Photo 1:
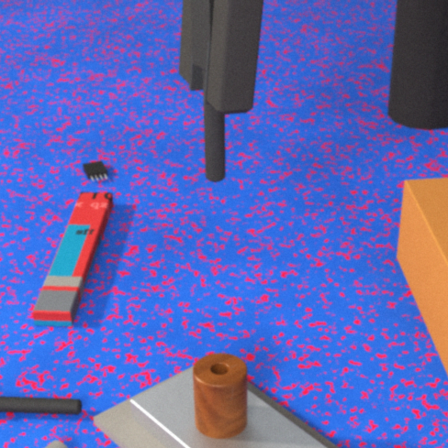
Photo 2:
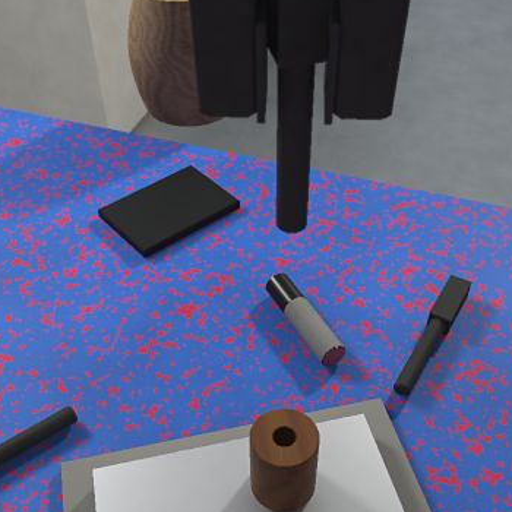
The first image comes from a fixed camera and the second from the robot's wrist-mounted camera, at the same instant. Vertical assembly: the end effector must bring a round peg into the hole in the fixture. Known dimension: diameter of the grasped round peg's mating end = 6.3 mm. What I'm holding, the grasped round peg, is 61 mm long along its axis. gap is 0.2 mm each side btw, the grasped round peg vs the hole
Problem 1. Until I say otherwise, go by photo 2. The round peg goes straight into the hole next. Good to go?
Yes. It's lined up and straight, so push it straight in.
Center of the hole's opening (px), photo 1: [219, 368]
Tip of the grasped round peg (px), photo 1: [215, 178]
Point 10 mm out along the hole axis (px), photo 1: [219, 346]
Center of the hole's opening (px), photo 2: [284, 436]
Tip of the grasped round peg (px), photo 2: [291, 226]
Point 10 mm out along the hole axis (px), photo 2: [285, 415]
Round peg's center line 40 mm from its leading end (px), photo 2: [297, 34]
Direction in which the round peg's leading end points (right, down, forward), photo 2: [0.02, 0.69, 0.72]
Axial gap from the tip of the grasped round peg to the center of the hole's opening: 75.9 mm
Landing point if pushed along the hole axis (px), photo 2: [284, 436]
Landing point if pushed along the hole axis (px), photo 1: [220, 368]
